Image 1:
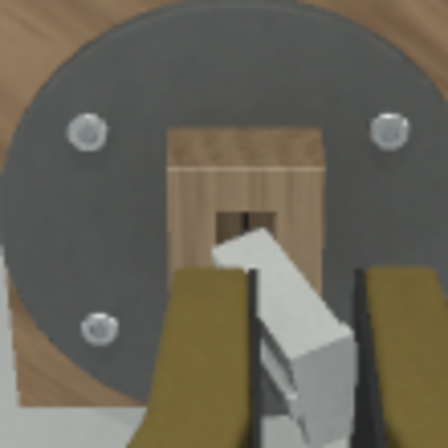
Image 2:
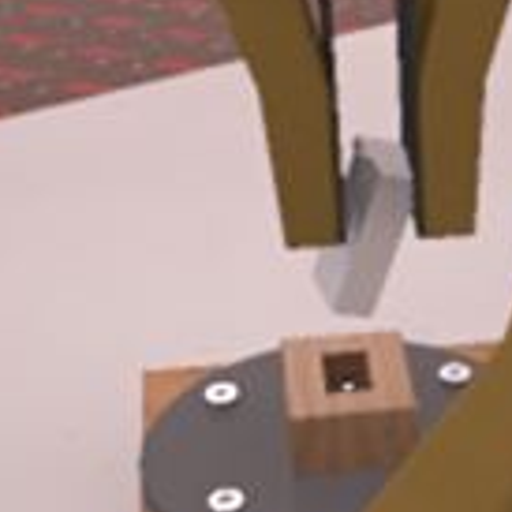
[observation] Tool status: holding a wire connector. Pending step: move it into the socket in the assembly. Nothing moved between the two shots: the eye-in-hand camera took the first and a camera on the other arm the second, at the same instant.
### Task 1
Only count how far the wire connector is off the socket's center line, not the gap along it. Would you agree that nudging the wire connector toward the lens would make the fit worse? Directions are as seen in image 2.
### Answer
No
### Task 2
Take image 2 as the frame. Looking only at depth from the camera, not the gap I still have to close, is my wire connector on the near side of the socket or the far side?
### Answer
It's on the far side.
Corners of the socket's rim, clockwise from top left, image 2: [320, 353], [367, 349], [374, 389], [325, 394]
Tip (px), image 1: [246, 276]
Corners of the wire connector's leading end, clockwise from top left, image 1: [209, 247], [263, 226], [281, 303], [230, 324]
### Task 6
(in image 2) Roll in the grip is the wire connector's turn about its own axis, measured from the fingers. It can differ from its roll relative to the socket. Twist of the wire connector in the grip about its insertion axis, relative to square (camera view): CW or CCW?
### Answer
CCW
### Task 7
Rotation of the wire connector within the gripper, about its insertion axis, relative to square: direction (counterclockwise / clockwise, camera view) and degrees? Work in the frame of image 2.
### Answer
counterclockwise, 13°
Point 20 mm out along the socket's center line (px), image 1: [248, 345]
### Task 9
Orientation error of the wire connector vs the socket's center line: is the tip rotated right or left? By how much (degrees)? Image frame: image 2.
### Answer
Left, 20°
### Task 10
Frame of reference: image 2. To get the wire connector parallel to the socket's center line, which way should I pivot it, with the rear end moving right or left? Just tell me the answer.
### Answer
Left
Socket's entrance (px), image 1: [245, 253]
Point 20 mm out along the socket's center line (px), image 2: [340, 259]
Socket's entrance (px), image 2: [346, 371]
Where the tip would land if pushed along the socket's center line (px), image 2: [344, 359]
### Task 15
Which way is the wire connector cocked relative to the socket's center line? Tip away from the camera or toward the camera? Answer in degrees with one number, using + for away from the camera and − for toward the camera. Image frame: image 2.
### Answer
-2
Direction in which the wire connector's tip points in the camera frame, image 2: [-0.38, 0.84, 0.38]
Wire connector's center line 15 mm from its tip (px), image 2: [370, 214]
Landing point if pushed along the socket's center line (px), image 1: [245, 227]
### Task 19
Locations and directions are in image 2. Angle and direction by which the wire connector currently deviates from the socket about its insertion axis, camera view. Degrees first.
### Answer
13° counterclockwise
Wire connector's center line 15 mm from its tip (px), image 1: [296, 343]
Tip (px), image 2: [340, 297]
